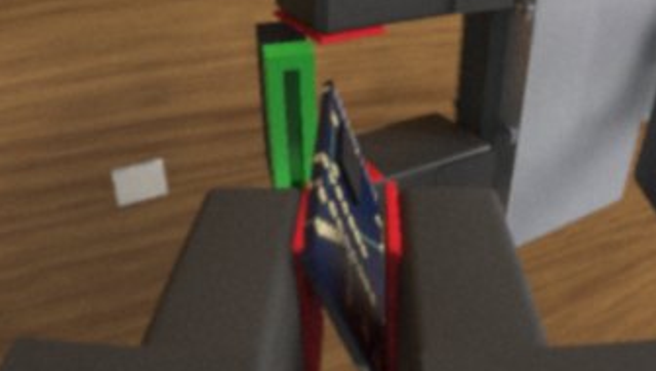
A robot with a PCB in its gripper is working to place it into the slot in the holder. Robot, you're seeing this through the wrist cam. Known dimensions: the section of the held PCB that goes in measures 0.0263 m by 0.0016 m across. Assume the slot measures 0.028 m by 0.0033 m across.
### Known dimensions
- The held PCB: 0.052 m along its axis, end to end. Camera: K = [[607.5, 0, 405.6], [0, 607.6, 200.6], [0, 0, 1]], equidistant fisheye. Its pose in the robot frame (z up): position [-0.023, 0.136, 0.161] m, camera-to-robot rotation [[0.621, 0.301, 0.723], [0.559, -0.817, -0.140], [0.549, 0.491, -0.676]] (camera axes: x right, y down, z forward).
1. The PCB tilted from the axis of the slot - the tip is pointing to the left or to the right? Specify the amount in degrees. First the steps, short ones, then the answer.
Tip at (352, 144)
50 mm back along its center line: (351, 336)
If it were straight, that would be at (455, 339)
The difference has a component of 93.3 px to the left
At about 8.54 px/mm, that's 93.3 / 8.54 = 10.9 mm
Its rear end leans asin(10.9 / 50) = 13° that way, so its tip points to the right
Answer: right, 13°
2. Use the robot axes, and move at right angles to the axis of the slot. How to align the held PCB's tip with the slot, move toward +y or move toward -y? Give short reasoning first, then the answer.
Move to the right ≈ -9.4 mm, along [0.50, 0.83, 0.24]
Move away from the viewer ≈ -1.0 mm, along [0.84, -0.54, 0.09]
y: -9.4 × 0.83 + -1.0 × -0.54 = -7.3 mm
Answer: -y
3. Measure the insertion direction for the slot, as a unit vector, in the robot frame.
[0.21, 0.16, -0.97]
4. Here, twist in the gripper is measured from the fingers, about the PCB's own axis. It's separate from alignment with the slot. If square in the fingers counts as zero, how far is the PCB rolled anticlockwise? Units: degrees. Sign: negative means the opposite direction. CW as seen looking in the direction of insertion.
19
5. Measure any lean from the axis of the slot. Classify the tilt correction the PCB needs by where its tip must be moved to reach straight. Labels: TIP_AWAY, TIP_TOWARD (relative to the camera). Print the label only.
TIP_TOWARD
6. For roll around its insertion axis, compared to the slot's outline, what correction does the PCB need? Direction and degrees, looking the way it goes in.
Clockwise 19°
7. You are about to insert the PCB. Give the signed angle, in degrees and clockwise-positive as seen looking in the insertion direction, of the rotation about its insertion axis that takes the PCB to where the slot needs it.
+19°
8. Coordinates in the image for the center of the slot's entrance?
(294, 136)
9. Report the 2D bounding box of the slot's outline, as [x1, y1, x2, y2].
[282, 68, 306, 196]
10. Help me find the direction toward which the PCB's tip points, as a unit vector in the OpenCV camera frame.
[-0.07, -0.52, 0.85]
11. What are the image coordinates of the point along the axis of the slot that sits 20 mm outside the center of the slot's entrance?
(314, 189)
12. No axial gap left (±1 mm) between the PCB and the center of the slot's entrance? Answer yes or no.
no
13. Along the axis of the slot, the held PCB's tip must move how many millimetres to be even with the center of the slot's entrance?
9.9 mm
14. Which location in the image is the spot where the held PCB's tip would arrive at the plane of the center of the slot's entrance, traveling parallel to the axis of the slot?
(340, 120)
